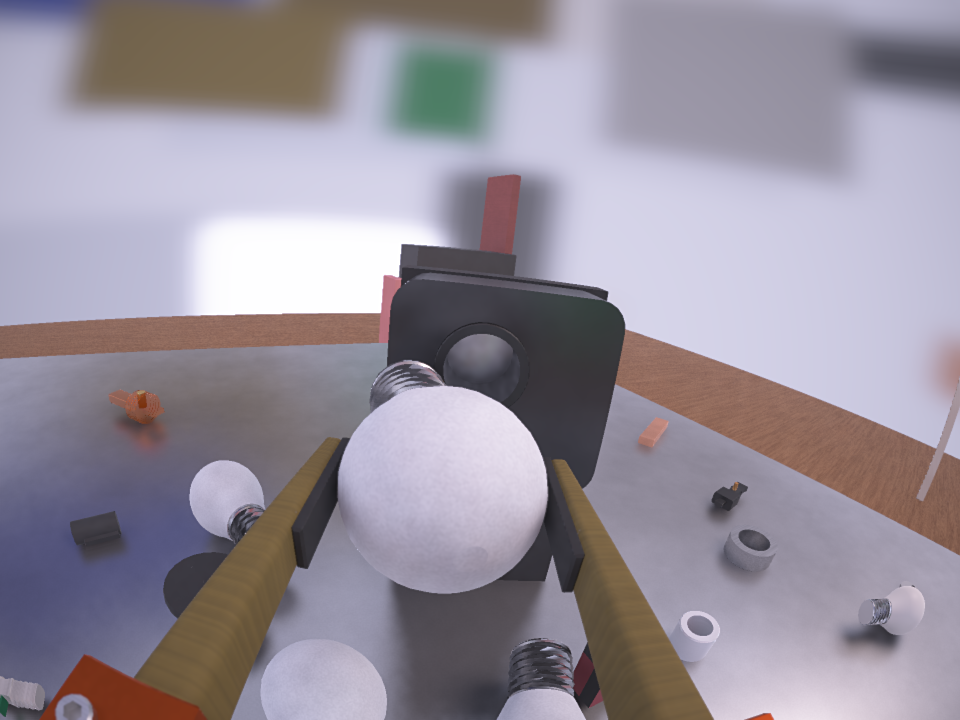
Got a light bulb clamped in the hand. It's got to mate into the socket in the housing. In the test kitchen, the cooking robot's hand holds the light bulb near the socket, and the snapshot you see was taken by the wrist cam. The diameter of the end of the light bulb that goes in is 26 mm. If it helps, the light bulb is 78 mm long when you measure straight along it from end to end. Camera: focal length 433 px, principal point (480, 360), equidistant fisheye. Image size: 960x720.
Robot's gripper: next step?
Tilt the light bulb's rear end 15 deg left, pivoting on its leading end. Move the light bulb 24.1 mm right and 8.5 mm toward the camera. Then guide it straight in.
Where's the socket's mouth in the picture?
(481, 371)
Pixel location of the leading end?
(407, 395)
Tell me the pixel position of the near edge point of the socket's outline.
(488, 334)
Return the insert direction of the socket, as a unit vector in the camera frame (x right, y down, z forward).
[-0.03, -0.27, 0.96]
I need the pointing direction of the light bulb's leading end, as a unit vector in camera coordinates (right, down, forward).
[-0.29, -0.31, 0.91]
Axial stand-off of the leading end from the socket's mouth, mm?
11.7 mm
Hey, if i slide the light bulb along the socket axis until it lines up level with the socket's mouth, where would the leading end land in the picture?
(411, 384)
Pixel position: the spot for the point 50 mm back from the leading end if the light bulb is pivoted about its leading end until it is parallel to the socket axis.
(379, 472)
